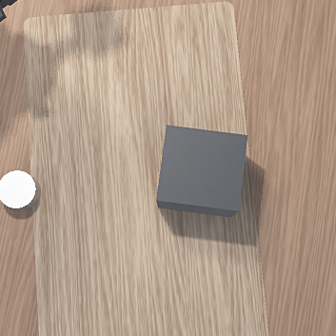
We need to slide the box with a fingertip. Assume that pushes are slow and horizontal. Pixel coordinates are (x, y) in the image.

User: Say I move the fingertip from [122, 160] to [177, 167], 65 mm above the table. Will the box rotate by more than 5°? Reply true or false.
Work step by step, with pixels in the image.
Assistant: In the image, it goes mostly right.
The center of mass is at [200, 173]. Projected to the push's height, it's at [201, 169].
The push's line passes through the center of mass.
Pushing right, through the center of mass, slides it with almost no turn.
Answer: false
